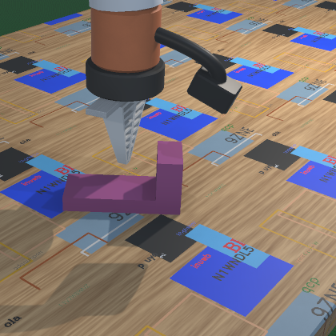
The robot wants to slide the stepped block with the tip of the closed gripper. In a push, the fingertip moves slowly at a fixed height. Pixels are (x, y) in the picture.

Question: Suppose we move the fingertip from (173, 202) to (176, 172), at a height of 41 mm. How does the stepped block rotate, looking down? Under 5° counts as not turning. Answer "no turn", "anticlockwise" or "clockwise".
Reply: anticlockwise
